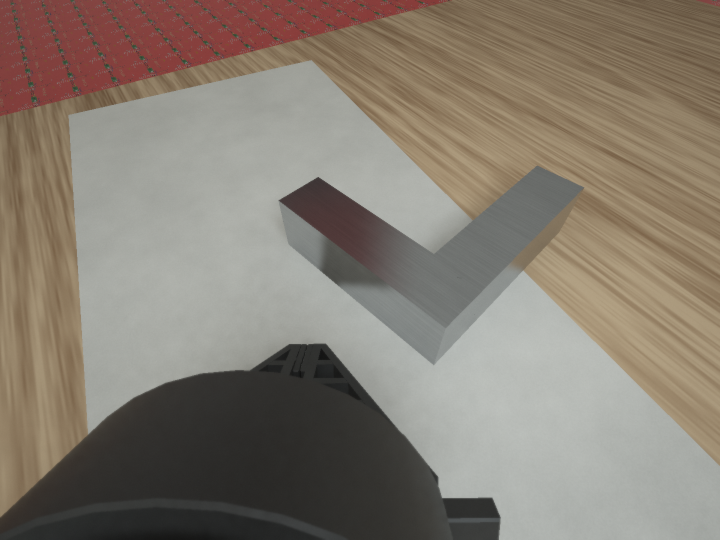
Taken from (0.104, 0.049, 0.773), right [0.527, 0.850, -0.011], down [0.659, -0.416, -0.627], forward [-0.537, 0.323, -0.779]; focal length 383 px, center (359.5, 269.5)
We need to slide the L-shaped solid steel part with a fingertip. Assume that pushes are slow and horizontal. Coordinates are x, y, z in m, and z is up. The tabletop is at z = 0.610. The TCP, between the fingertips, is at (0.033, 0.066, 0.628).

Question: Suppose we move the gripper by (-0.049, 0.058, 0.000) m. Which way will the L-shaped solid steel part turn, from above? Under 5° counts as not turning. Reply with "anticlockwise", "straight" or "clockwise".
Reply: clockwise

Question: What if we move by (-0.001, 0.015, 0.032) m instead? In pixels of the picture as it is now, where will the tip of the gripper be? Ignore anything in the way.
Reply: (334, 296)

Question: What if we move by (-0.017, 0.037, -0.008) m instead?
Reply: (362, 302)

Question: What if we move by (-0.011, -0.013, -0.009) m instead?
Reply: (272, 363)

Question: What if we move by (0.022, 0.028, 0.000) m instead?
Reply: (394, 368)

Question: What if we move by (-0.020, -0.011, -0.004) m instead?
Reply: (266, 340)

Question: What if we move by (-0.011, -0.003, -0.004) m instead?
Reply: (293, 347)
